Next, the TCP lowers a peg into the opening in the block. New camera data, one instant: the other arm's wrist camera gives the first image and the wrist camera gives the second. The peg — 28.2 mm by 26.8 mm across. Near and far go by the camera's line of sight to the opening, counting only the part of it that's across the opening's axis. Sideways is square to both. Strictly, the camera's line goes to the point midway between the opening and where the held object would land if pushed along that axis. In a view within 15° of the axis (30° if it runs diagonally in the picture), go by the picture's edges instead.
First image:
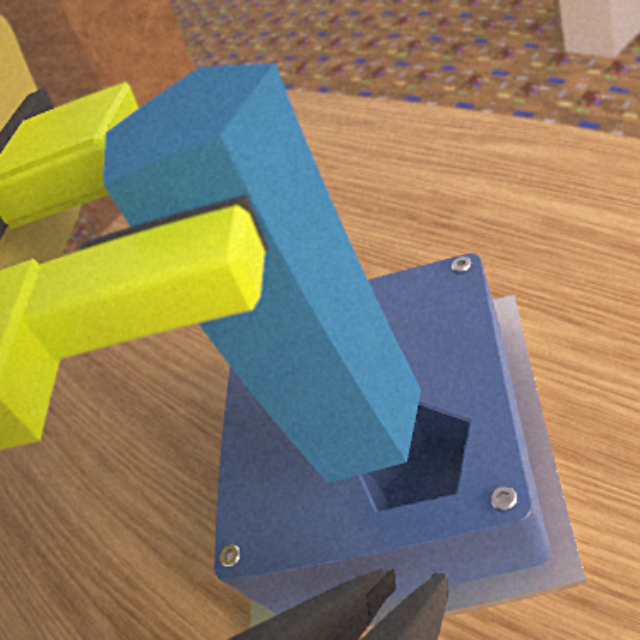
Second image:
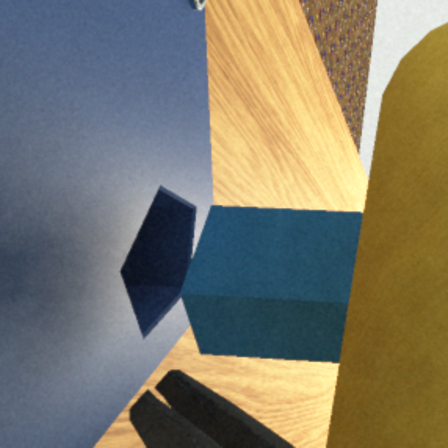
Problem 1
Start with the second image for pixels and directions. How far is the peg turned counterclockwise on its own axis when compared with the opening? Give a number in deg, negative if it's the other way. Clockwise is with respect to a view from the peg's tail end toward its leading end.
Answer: 2

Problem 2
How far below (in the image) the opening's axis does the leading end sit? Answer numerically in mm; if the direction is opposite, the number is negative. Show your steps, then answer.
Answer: Leading end at (215, 272), opening at (164, 256)
Gap along the axis ≈ 14.3 mm
Pushed straight in, it lands at (148, 269)
Its miss has a component of 13.6 px toward the bottom of the picture
Scale that way ≈ 5.11 px/mm
Offset = 13.6 / 5.11 = 2.7 mm
=> 2.7

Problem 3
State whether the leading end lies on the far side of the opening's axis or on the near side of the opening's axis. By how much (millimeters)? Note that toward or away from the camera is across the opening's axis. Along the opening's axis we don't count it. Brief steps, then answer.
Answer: The second image: leading end at (215, 272), opening at (164, 256)
The first image: leading end at (361, 424), opening at (409, 452)
Let g be the gap along the axis, d the offset away from the second image's camera, and s the offset downward in the second image
s ≈ 2.7 mm
In the second image it looks 10.1 mm out along the axis: 0.89 g + 0.45 d = 10.1
In the first image it looks 10.5 mm out along the axis: 0.57 g - 0.64 d - 0.51 s = 10.5
Solving: g = 14.3 mm, d = -5.8 mm
=> Near side, 5.8 mm

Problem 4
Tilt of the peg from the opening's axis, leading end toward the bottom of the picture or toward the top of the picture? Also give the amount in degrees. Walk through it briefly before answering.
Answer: Leading end at (215, 272)
20 mm back along its center line: (312, 278)
If it were straight, that would be at (312, 278)
The difference has a component of 0.0 px toward the bottom of the picture
At about 5.34 px/mm, that's 0.0 / 5.34 = 0.0 mm
Its tail end leans asin(0.0 / 20) = 0° that way
=> 0°
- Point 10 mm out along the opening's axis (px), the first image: (395, 430)
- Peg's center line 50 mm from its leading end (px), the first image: (255, 255)
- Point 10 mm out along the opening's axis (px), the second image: (209, 259)
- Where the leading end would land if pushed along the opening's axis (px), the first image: (384, 457)
